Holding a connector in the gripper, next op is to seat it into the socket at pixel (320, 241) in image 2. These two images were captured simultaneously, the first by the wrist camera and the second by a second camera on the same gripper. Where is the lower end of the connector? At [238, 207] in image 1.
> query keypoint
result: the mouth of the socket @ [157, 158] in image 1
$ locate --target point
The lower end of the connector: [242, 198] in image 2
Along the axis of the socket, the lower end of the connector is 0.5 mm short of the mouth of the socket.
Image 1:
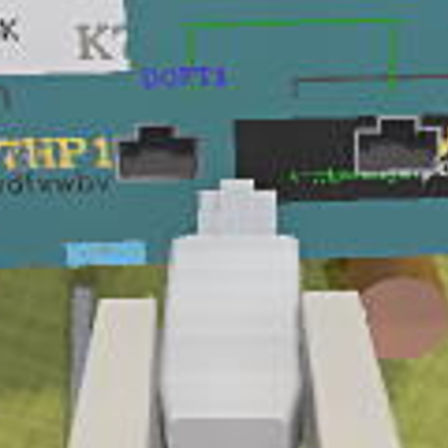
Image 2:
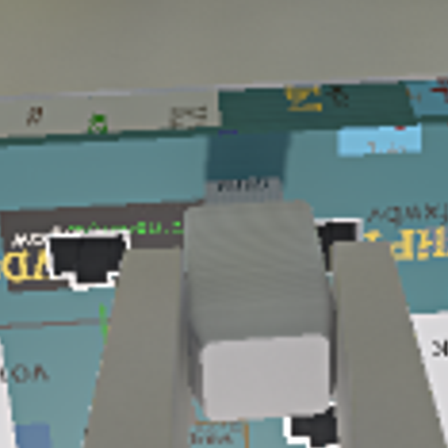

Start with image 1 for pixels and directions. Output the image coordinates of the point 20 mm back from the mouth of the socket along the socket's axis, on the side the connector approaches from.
[150, 233]
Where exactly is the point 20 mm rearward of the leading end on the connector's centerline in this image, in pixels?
[235, 292]
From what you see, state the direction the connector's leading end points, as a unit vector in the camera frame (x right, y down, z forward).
[0.01, -0.58, 0.81]
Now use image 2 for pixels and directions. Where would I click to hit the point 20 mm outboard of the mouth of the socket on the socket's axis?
[332, 314]
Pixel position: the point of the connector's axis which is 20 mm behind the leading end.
[250, 260]
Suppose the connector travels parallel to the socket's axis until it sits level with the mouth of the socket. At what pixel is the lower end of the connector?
[242, 196]
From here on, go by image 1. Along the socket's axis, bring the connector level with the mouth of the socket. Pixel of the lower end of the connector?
[238, 205]
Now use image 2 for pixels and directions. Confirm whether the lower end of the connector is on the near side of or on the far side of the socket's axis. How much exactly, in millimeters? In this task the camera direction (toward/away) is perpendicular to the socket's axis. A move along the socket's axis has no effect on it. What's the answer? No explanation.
10 mm to the near side
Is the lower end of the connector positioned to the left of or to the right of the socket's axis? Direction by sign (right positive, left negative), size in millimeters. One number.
-11
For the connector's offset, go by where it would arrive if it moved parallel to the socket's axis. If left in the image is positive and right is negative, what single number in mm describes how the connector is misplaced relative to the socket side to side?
+11 mm
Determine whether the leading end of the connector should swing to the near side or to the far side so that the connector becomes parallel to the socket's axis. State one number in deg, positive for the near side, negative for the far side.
+3.8
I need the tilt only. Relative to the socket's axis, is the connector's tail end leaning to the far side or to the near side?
near side
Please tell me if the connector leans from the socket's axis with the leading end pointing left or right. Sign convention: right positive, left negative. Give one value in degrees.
-2.1
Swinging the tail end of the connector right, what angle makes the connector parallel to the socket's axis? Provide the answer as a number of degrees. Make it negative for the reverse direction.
-2.1
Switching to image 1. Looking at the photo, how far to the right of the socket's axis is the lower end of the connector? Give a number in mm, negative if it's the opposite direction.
+13
